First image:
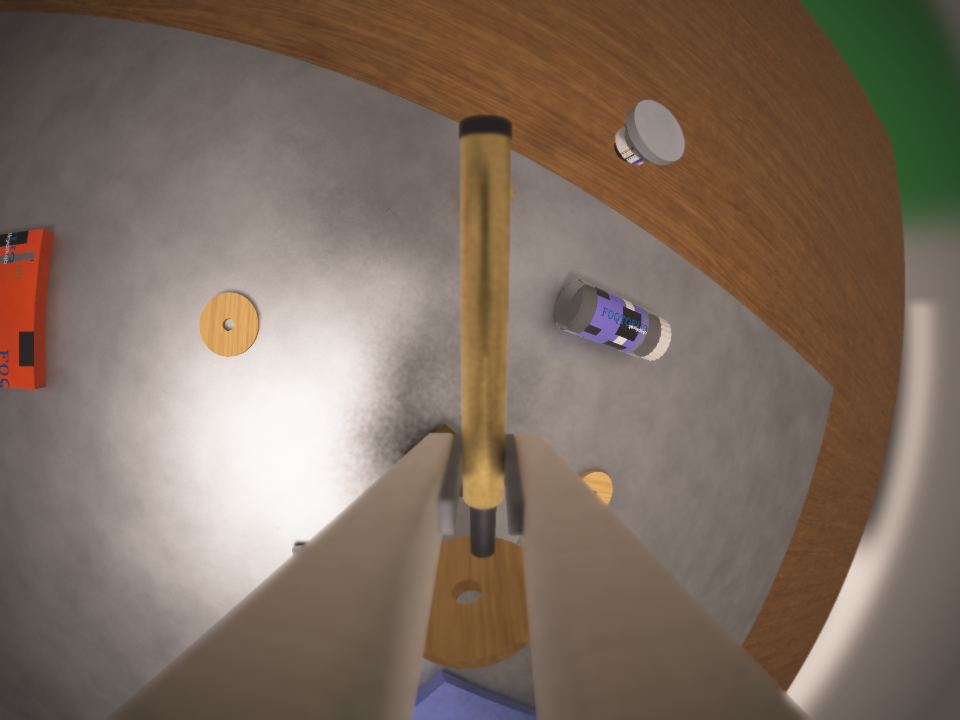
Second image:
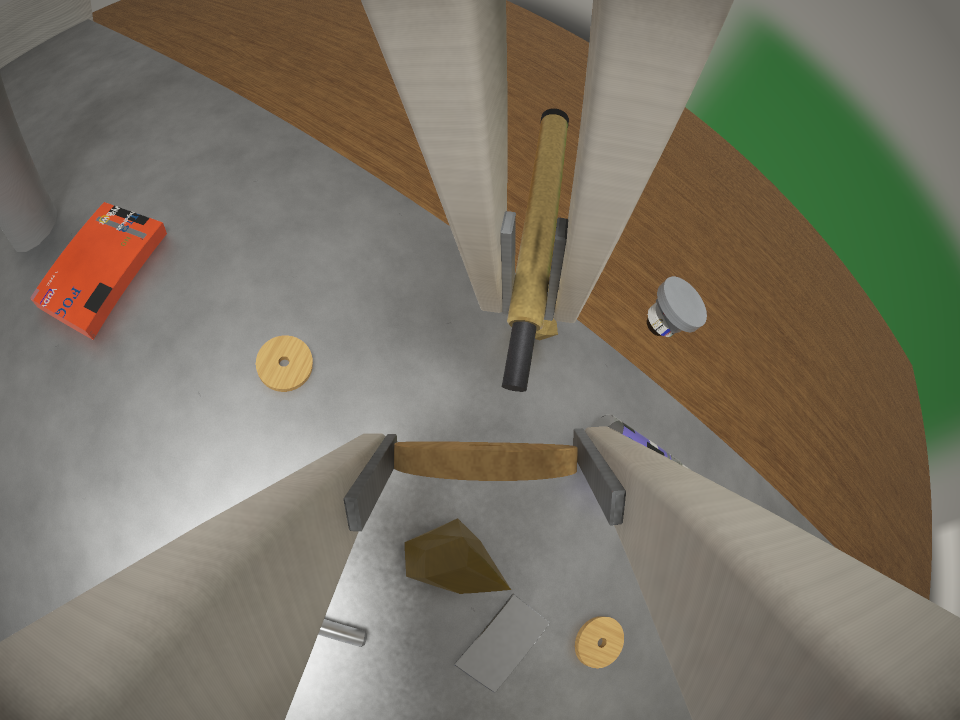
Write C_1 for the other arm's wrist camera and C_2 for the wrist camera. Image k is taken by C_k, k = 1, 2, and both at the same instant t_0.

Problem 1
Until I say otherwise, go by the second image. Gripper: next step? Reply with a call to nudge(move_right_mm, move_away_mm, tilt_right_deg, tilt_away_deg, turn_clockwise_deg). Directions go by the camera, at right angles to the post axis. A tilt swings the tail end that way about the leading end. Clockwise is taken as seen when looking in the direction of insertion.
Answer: nudge(4.1, 1.3, -9, -7, 0)

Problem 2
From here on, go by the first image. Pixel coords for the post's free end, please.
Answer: x=482, y=549

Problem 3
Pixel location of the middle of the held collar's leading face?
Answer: x=466, y=591

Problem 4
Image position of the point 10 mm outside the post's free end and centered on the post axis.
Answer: x=482, y=576

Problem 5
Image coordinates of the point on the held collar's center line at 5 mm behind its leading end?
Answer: x=470, y=601

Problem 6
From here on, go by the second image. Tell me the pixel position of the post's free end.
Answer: x=514, y=388

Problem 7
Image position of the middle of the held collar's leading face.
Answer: x=485, y=445

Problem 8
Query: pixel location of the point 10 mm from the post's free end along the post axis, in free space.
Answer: x=506, y=429

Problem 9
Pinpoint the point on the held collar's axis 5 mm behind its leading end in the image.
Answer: x=485, y=467

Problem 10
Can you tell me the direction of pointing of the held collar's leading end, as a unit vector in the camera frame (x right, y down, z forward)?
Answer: [0.02, -0.99, 0.16]

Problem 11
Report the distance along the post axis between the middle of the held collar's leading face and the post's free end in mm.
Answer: 14.5 mm

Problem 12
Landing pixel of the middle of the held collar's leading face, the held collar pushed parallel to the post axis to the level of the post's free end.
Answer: x=497, y=384

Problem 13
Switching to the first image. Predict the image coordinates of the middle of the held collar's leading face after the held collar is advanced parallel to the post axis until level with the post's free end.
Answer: x=466, y=553

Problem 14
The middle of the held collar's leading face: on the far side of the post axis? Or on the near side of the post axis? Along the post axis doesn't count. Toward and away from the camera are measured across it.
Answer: Near side

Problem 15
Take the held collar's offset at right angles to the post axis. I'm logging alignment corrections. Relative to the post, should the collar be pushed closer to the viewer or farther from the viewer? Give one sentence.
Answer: It should be pushed farther from the viewer.
